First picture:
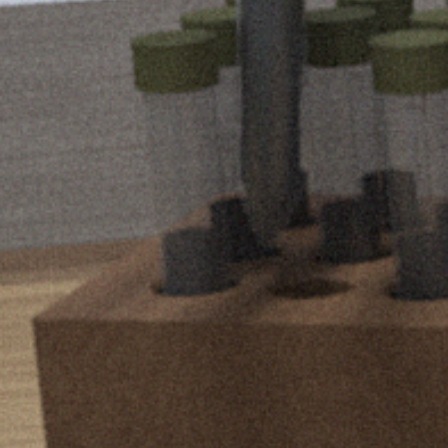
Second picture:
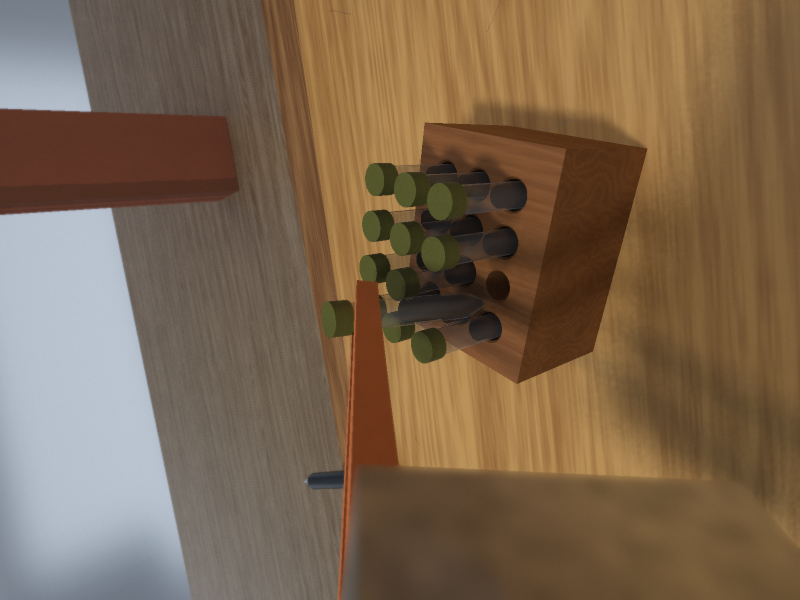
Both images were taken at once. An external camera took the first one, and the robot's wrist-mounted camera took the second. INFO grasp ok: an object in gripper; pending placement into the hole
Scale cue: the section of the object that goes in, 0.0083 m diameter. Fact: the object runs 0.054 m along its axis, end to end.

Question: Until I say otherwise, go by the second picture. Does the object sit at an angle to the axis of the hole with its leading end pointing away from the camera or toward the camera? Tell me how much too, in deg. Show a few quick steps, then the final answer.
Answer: If it were straight, the object would be seen about 44° from end-on
It's seen about 50° from end-on
Its back end leans 50 - 44 = 6° away from the camera, so its leading end points toward the camera
Final answer: Toward, 6°
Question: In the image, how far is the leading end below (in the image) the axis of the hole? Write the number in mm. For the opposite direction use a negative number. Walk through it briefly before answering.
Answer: Leading end at (483, 302), hole at (496, 285)
Gap along the axis ≈ 4.9 mm
Pushed straight in, it lands at (493, 300)
Its miss has a component of 13.2 px down in the image
Scale that way ≈ 3.06 px/mm
Offset = 13.2 / 3.06 = 4.3 mm
Final answer: 4.3
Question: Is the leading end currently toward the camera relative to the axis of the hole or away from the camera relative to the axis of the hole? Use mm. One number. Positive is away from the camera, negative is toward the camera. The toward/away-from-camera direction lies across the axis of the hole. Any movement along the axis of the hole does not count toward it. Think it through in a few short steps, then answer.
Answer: The second picture: leading end at (483, 302), hole at (496, 285)
The first picture: leading end at (268, 245), hole at (312, 285)
Let g be the gap along the axis, d the offset away from the second picture's camera, and s the offset downward in the second picture
s ≈ 4.3 mm
In the second picture it looks 5.3 mm out along the axis: 0.67 g + 0.74 d - 0.01 s = 5.3
In the first picture it looks 5.3 mm out along the axis: 0.96 g + 0.27 d - 0.05 s = 5.3
Solving: g = 5.0 mm, d = 2.7 mm
Final answer: 2.7
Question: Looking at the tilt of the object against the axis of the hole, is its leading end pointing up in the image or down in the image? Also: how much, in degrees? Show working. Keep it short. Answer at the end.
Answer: Leading end at (483, 302)
50 mm back along its center line: (342, 318)
If it were straight, that would be at (355, 337)
The difference has a component of 21.5 px up in the image
At about 3.71 px/mm, that's 21.5 / 3.71 = 5.8 mm
Its back end leans asin(5.8 / 50) = 7° that way, so its leading end points down in the image
Final answer: Down, 7°
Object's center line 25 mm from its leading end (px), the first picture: (271, 36)
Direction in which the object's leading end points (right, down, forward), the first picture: [-0.04, 0.99, 0.13]
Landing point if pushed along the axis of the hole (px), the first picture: (272, 284)
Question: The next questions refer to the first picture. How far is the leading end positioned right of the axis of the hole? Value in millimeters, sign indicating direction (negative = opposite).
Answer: -4.7
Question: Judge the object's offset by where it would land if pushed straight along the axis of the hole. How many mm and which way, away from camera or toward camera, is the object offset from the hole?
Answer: 2.0 mm away from the camera.
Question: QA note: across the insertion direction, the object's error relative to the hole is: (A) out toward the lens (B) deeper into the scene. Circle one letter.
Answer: B
